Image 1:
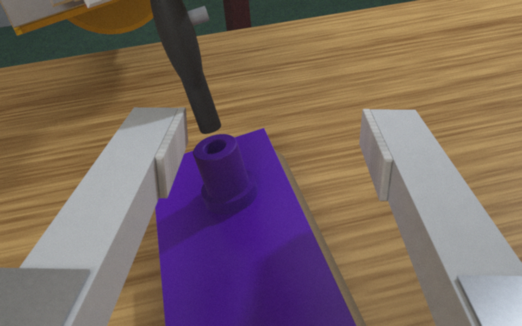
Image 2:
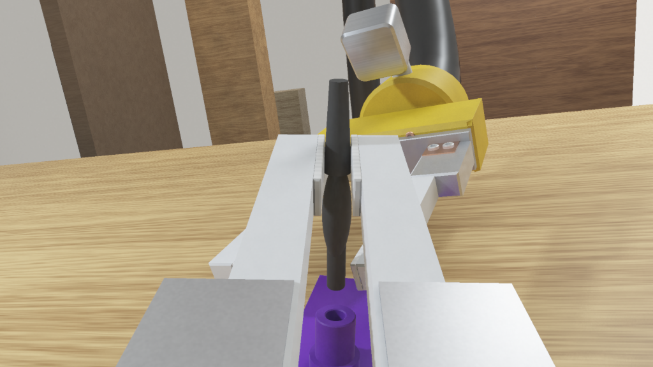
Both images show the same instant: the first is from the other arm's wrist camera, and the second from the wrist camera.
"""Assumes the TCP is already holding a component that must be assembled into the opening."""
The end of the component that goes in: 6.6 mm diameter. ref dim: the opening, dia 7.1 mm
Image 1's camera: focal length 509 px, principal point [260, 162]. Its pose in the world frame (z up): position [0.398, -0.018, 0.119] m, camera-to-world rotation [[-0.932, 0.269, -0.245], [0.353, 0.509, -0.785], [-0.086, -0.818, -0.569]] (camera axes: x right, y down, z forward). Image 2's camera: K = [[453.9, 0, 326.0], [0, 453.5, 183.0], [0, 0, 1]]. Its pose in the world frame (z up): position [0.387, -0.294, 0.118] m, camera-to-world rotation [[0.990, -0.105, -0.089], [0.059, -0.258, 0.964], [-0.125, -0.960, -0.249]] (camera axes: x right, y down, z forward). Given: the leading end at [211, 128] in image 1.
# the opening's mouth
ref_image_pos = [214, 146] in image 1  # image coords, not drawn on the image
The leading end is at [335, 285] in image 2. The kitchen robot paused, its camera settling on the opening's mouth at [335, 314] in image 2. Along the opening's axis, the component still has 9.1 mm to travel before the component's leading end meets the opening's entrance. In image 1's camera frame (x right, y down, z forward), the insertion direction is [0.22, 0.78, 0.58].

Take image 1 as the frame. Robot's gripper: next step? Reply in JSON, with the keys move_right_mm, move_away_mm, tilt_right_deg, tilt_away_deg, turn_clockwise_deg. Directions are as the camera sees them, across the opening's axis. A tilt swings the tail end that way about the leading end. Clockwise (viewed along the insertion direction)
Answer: {"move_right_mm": -0.7, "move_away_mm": 4.5, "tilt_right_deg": 1, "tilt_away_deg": -8, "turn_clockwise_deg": 0}
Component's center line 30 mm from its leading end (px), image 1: [176, 31]
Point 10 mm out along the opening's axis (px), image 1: [205, 120]
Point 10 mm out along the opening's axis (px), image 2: [336, 289]
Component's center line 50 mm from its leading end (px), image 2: [337, 154]
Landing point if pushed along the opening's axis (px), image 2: [335, 307]
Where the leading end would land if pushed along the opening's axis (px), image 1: [219, 153]
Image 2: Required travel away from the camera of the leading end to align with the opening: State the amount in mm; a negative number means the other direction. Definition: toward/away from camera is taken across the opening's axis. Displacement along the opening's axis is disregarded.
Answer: -5
